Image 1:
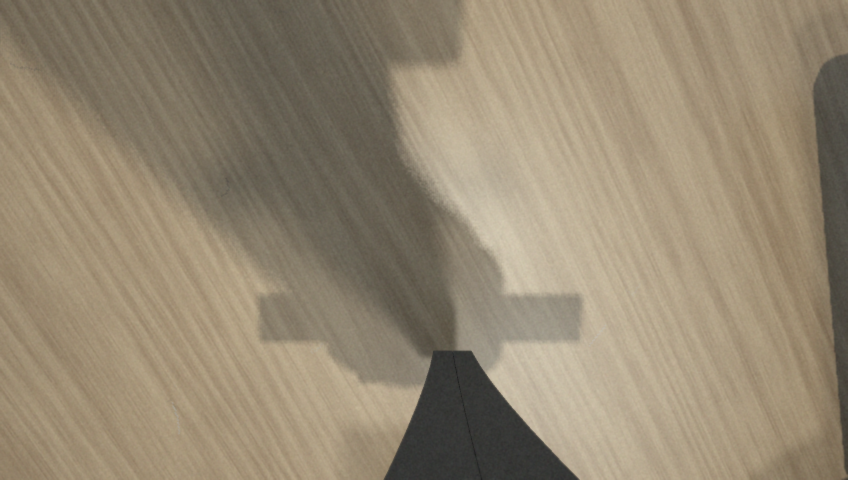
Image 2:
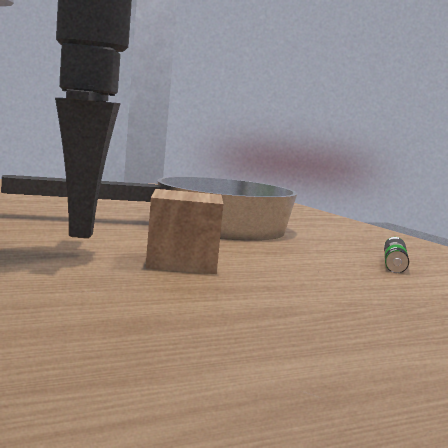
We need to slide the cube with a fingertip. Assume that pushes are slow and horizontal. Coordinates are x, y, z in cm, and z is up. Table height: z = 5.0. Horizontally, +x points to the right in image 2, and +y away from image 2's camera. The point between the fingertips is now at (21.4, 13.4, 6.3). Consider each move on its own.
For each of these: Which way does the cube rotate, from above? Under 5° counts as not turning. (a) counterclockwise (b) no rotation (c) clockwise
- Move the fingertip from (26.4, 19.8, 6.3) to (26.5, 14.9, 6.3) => a
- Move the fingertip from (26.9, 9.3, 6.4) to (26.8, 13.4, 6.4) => c
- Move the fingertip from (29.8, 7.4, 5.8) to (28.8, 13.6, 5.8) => b
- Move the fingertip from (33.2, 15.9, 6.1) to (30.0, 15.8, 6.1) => a
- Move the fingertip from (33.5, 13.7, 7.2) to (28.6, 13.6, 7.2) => b
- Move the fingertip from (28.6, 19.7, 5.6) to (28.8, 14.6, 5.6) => b
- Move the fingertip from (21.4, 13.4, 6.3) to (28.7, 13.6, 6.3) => b
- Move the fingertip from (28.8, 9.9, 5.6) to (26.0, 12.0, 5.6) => c
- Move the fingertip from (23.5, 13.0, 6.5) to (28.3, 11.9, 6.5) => a
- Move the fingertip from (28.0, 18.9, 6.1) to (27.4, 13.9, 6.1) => a
